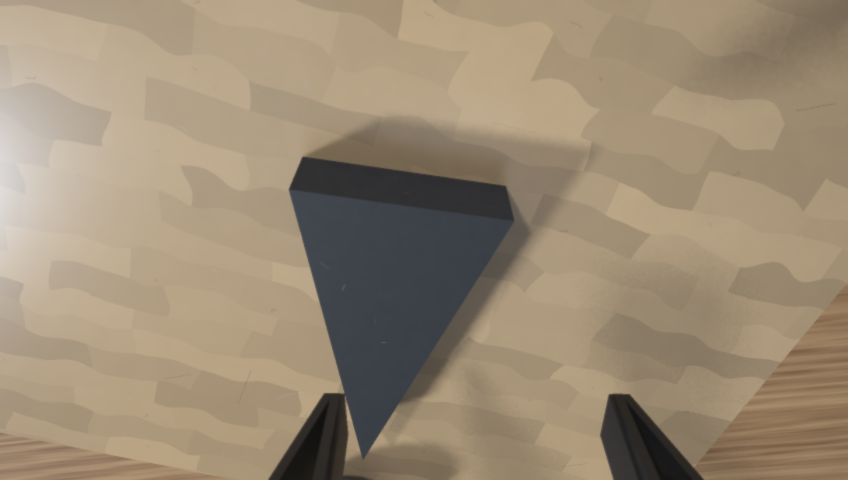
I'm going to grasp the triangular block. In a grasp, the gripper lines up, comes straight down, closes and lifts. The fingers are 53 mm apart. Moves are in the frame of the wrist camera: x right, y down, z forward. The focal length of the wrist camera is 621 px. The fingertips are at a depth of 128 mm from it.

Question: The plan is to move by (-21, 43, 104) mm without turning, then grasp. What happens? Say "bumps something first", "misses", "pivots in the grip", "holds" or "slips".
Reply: holds

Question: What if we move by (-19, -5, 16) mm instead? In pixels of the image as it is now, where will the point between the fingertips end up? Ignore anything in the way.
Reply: (387, 371)

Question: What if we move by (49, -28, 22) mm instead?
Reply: (669, 273)
